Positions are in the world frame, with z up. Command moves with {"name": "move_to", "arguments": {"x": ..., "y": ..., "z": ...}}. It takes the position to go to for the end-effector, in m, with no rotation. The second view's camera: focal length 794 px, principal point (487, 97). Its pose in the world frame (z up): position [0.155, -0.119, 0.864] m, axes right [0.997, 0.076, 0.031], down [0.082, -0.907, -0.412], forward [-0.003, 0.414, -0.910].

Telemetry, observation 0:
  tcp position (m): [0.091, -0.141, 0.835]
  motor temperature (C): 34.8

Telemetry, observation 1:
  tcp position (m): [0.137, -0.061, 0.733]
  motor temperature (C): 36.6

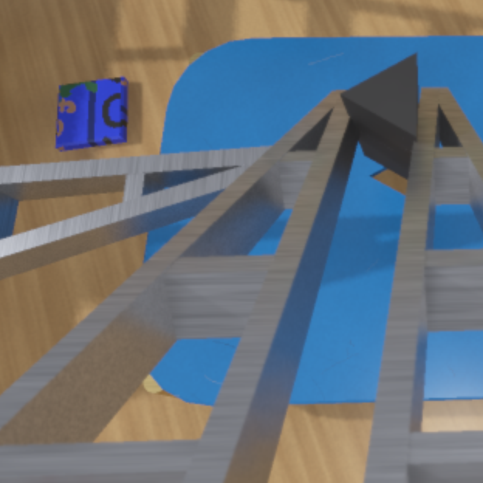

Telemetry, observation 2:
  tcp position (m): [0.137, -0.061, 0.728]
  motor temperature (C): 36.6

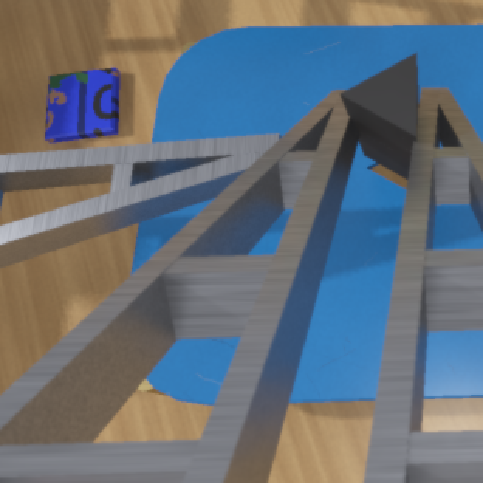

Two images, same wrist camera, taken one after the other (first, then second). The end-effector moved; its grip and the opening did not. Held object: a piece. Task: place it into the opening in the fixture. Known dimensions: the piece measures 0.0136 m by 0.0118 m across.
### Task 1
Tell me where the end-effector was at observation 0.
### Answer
[0.091, -0.141, 0.835]
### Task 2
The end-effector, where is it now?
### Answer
[0.137, -0.061, 0.728]
